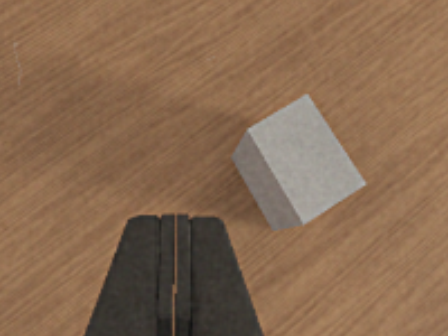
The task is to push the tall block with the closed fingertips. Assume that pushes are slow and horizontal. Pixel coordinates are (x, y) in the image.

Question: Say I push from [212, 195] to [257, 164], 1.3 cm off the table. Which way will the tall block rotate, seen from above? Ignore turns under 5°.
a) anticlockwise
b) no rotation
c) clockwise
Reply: c

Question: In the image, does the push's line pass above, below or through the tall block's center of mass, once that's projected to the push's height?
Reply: Above it
